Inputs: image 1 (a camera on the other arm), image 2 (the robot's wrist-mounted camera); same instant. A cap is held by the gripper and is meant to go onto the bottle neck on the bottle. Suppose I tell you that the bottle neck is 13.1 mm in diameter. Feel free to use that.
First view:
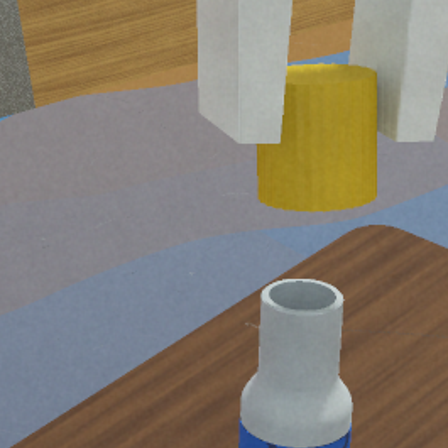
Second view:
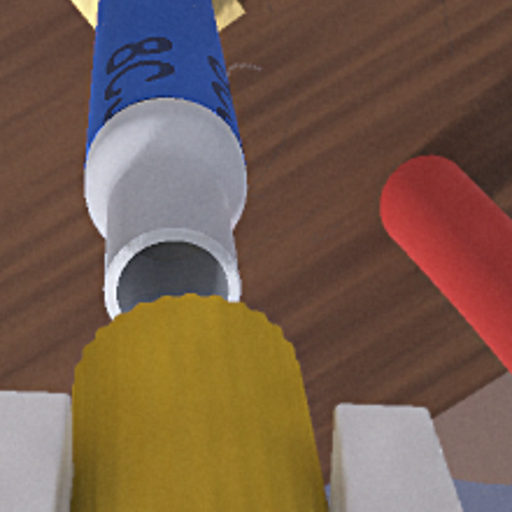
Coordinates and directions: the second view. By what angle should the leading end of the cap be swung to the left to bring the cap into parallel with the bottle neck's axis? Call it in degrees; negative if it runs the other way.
-1

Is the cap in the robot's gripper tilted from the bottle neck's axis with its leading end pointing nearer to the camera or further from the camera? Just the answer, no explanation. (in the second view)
Nearer

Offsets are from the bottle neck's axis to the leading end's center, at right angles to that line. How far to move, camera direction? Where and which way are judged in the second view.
4.5 mm away from the camera.

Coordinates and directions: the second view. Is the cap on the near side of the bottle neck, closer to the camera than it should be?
Yes
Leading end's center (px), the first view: x=317, y=196
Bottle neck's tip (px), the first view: x=302, y=295
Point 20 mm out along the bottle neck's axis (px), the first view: x=308, y=178
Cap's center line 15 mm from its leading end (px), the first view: x=315, y=97
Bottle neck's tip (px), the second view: x=172, y=291
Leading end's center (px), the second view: x=186, y=385
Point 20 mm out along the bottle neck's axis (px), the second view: x=182, y=448
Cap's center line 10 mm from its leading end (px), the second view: x=196, y=502
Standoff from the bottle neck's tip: 18.8 mm
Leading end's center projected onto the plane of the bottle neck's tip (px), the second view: x=176, y=248
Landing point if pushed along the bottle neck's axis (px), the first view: x=310, y=308

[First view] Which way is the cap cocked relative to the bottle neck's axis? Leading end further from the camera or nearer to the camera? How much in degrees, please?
Nearer, 7°
